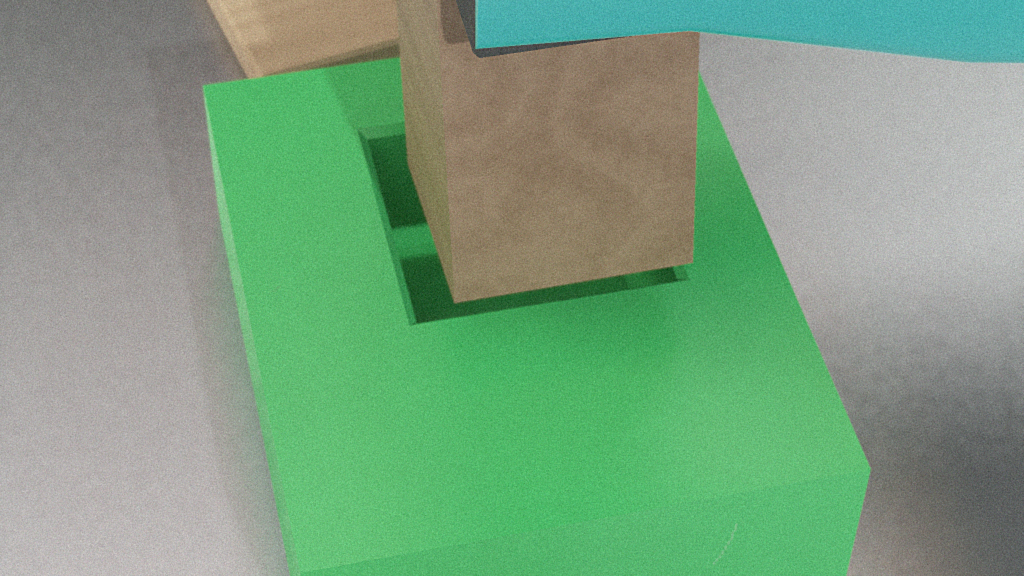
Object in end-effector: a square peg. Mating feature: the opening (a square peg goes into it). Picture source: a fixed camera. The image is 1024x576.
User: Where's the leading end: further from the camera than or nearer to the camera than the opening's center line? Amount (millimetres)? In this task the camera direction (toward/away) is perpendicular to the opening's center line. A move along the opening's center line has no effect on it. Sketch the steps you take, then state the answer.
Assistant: Leading end at (545, 211), opening at (518, 201)
Gap along the axis ≈ 5.4 mm
Pushed straight in, it lands at (544, 244)
Its miss has a component of 42.1 px nearer to the camera
Scale that way ≈ 6.3 px/mm
Offset = 42.1 / 6.3 = 6.7 mm
Final answer: 6.7 mm nearer
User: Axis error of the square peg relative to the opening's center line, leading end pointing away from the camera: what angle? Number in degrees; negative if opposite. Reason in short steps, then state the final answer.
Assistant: Leading end at (545, 211)
10 mm back along its center line: (543, 137)
If it were straight, that would be at (548, 146)
The difference has a component of 9.9 px further from the camera
At about 6.42 px/mm, that's 9.9 / 6.42 = 1.5 mm
Its top leans asin(1.5 / 10) = 9° that way, so its leading end points nearer to the camera
Final answer: -9
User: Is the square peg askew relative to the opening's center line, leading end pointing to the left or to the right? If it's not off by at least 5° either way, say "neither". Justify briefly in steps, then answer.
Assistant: Leading end at (545, 211)
10 mm back along its center line: (543, 137)
If it were straight, that would be at (548, 146)
The difference has a component of 4.5 px to the left
At about 9.24 px/mm, that's 4.5 / 9.24 = 0.5 mm
Its top leans asin(0.5 / 10) = 3° that way, so its leading end points to the right
Final answer: neither
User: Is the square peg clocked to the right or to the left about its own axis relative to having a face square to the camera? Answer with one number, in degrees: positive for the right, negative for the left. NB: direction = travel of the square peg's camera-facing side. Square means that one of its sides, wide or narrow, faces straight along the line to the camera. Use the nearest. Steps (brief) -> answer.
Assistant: Across its leading end, its midline runs from (430, 230) to (659, 193)
Square to the camera, that would run from (428, 214) to (663, 208)
So it's rolled about 13° to the right
Final answer: 13
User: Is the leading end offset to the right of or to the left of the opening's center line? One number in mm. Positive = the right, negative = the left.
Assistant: 3.2
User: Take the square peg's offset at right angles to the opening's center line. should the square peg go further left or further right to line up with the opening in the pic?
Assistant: further left
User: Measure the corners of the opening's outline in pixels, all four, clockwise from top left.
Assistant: (366, 133), (610, 97), (678, 274), (416, 317)
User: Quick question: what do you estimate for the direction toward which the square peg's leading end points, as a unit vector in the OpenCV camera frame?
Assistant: [0.03, 0.78, 0.63]
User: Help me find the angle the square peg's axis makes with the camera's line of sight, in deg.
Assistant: 53
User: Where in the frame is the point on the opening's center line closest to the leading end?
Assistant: (518, 168)
